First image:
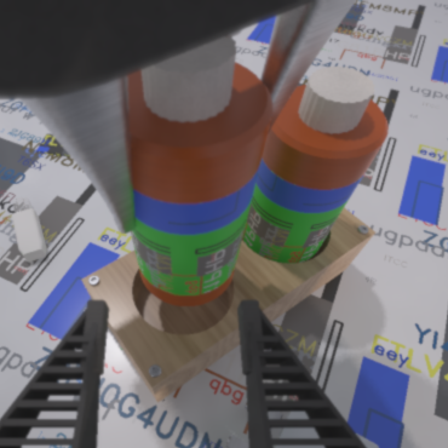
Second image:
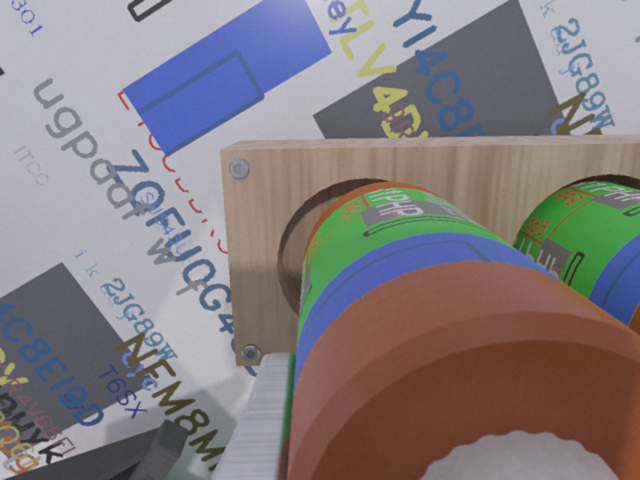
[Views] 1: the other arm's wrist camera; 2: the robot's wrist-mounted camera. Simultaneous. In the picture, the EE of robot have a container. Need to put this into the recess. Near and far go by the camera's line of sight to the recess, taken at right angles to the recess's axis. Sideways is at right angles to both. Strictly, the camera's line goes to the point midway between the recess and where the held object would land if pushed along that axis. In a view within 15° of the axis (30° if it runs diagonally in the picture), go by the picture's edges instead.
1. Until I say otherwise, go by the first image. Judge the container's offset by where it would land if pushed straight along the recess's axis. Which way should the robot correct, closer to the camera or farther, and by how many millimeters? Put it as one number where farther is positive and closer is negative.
-6 mm
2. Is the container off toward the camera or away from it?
away
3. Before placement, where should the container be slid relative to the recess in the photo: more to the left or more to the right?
It should be slid more to the left.
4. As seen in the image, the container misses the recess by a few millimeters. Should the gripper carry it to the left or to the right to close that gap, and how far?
To the left, 2 mm
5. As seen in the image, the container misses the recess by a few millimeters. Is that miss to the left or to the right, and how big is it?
To the right, 2 mm
